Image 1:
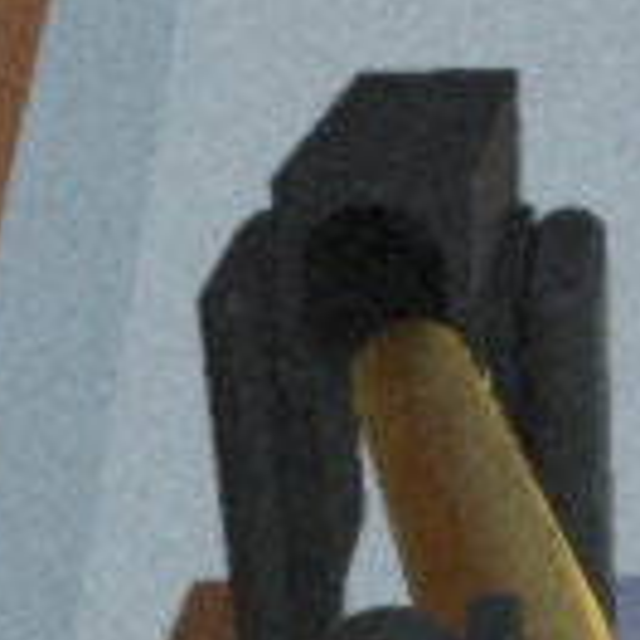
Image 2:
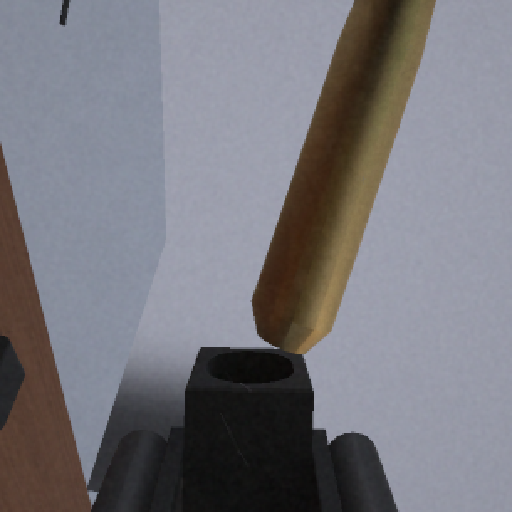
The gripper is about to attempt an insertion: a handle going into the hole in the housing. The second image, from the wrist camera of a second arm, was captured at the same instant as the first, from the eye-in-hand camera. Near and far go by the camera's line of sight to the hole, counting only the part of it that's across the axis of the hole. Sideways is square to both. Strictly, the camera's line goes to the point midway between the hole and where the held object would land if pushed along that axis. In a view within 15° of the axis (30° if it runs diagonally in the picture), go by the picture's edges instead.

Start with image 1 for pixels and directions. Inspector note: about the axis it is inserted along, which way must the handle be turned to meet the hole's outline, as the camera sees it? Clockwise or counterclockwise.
clockwise
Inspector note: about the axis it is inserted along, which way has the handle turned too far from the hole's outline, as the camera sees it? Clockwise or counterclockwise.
counterclockwise
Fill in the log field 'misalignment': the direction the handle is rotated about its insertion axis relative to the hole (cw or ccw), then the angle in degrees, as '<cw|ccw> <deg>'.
ccw 24.3
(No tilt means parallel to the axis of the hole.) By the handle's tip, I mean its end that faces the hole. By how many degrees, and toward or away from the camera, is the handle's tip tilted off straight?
9.8 degrees, away from the camera.
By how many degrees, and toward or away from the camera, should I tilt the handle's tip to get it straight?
9.8 degrees, toward the camera.
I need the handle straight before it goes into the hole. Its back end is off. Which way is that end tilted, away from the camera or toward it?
Toward the camera.
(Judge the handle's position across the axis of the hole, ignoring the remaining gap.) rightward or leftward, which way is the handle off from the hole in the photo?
rightward
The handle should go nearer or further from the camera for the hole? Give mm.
Nearer, 3.3 mm.
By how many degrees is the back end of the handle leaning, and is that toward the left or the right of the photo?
14.1°, toward the right.
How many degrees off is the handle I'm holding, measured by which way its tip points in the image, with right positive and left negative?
-14.1°
